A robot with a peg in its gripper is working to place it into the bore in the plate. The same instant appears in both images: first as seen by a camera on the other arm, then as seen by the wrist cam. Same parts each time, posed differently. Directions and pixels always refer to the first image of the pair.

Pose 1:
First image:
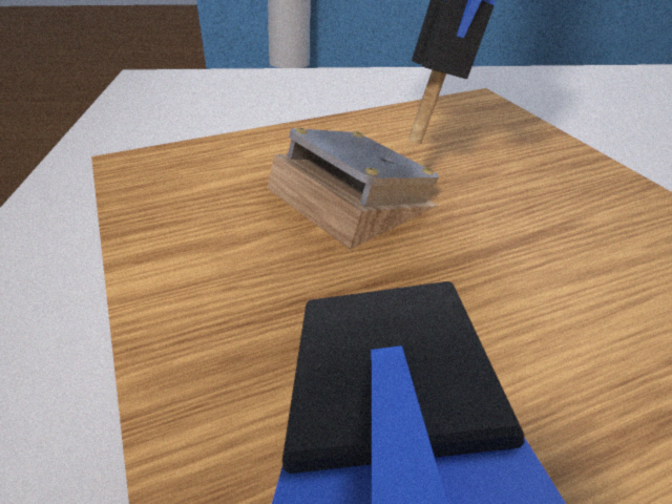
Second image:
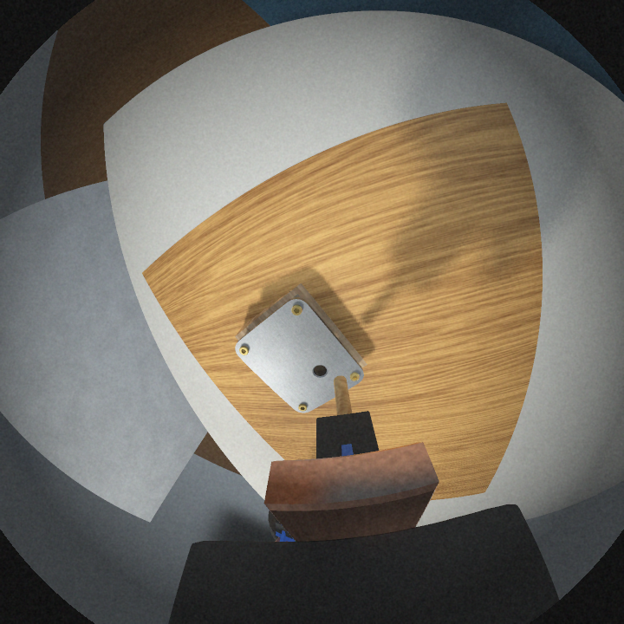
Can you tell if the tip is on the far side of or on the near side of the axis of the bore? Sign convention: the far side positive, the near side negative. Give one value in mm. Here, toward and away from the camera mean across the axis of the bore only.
+3.8
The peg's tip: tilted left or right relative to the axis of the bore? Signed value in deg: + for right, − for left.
-1
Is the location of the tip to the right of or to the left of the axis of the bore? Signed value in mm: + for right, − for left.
+8.9

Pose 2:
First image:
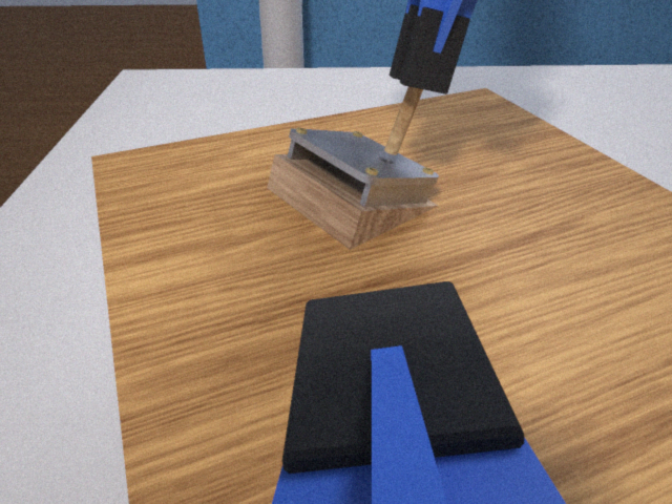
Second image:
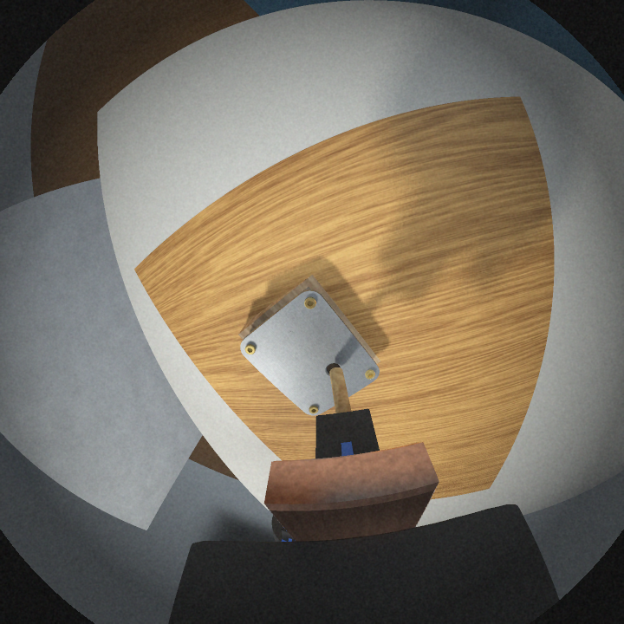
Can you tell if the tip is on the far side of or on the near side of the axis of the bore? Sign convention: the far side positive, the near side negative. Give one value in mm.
+1.4
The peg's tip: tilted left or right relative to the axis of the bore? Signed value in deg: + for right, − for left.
-4
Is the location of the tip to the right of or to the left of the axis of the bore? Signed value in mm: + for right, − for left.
+0.5

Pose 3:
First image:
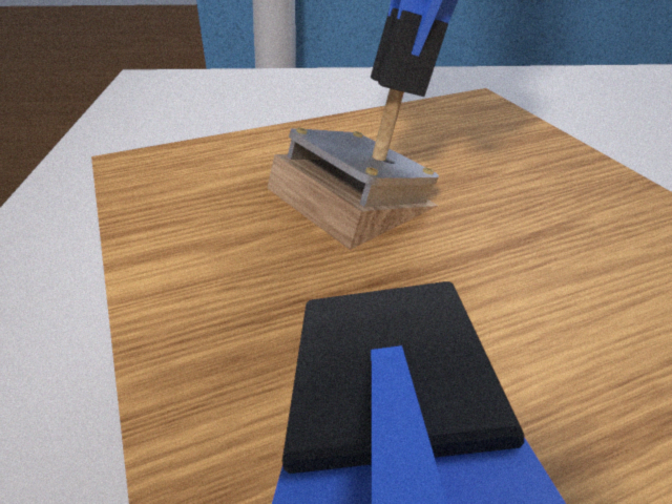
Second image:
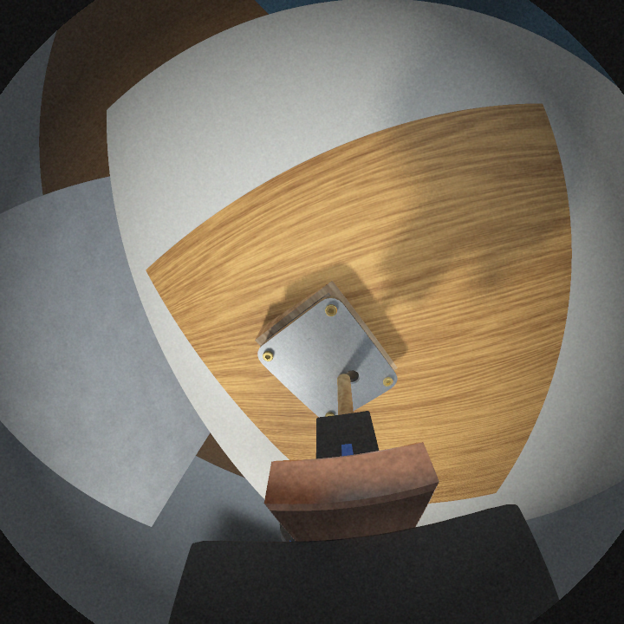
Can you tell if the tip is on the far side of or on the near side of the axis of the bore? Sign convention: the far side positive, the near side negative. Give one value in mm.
-1.5
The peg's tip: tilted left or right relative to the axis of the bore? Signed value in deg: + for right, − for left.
+2
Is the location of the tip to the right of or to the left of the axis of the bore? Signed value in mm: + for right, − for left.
-3.8

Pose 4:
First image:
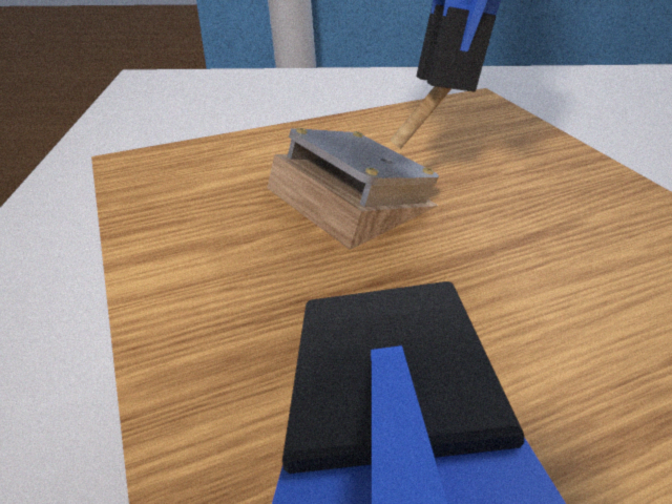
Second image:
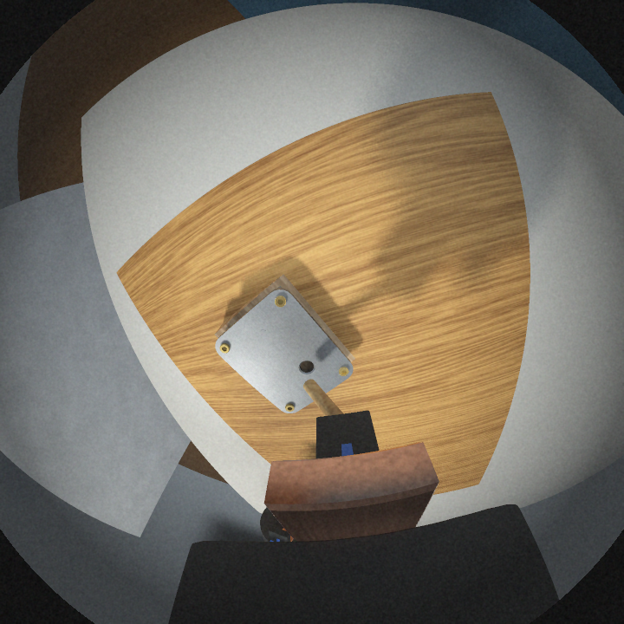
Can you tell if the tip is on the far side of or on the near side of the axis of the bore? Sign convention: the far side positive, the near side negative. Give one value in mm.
-4.0
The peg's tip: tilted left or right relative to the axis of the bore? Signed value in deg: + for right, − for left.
-23
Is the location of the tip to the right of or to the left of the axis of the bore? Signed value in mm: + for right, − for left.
+1.4

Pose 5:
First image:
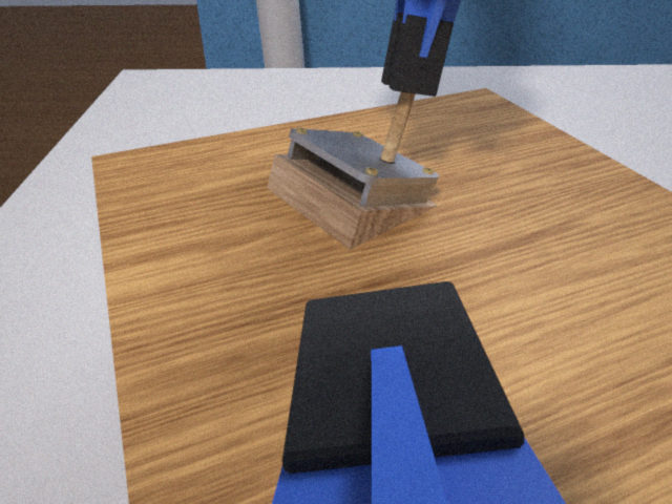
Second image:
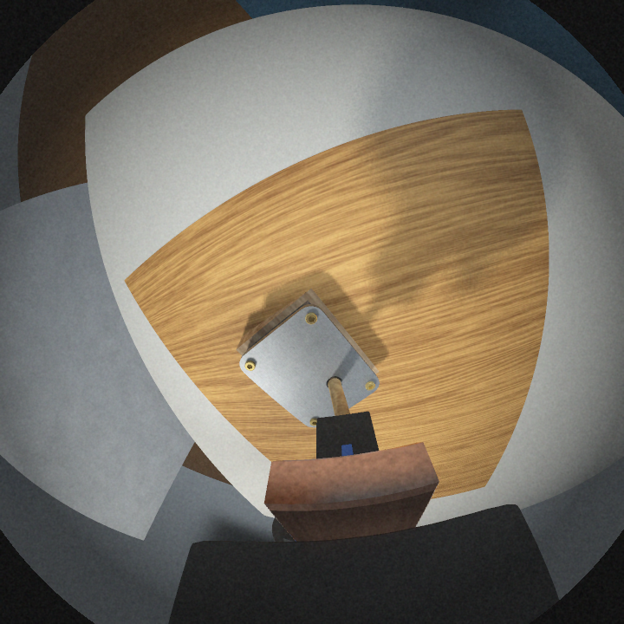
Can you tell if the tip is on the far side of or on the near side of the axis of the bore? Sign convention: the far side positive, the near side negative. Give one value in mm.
0.0
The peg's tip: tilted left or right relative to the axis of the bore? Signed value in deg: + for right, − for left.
0
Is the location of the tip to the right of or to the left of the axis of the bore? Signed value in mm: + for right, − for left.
-0.1
